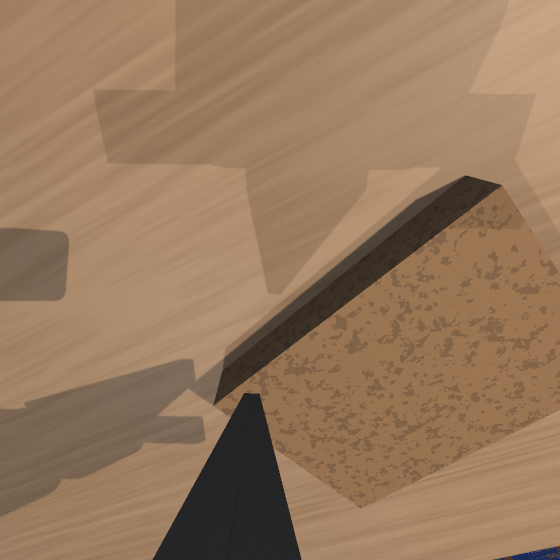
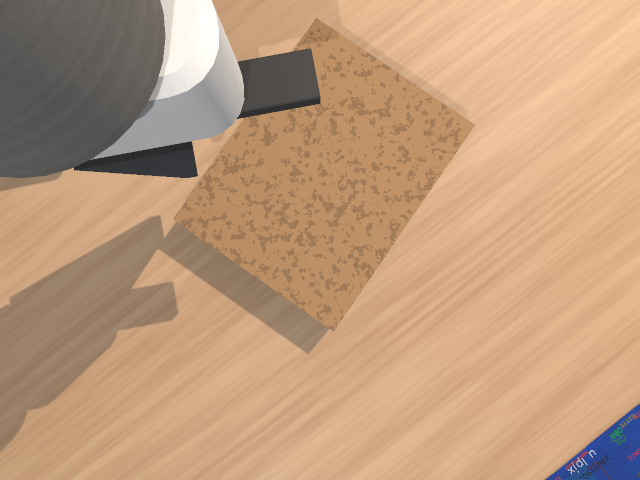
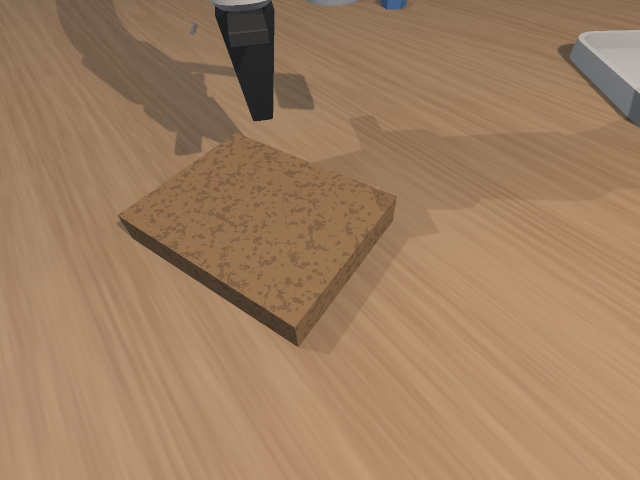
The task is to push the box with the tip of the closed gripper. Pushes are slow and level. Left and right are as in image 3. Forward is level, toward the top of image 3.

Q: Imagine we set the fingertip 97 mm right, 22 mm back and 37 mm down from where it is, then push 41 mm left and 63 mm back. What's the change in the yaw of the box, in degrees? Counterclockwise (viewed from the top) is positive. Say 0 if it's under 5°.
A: -23
